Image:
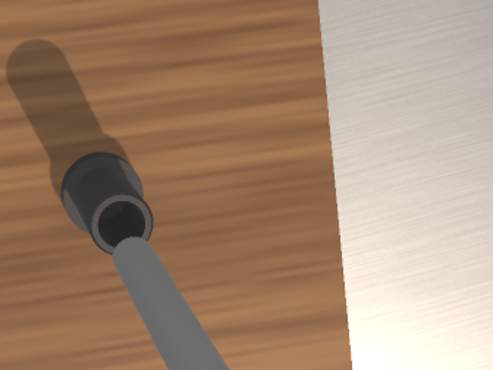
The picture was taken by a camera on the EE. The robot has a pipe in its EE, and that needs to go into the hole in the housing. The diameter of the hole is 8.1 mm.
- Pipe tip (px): [133, 256]
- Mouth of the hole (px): [121, 224]
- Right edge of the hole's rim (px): [145, 223]
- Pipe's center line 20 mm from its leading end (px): [162, 307]
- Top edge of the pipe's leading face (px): [133, 236]
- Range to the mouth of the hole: 20.1 cm
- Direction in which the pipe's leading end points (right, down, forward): [-0.16, -0.15, 0.98]
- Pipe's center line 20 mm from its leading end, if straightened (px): [158, 298]
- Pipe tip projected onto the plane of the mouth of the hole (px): [112, 221]
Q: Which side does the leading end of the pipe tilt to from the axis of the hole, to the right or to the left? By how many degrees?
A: Left, 1.5°
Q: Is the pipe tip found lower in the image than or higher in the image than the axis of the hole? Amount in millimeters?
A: Higher, 1 mm
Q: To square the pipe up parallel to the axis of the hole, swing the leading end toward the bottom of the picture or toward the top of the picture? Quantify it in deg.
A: Down, 3.6°
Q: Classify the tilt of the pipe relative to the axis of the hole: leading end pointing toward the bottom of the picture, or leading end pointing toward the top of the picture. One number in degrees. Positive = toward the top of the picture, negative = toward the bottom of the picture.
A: +3.6
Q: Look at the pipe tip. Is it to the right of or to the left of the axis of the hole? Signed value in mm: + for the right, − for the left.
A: -2
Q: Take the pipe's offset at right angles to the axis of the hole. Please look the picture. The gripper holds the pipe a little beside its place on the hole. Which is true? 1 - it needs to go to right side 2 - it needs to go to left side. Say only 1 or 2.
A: 1
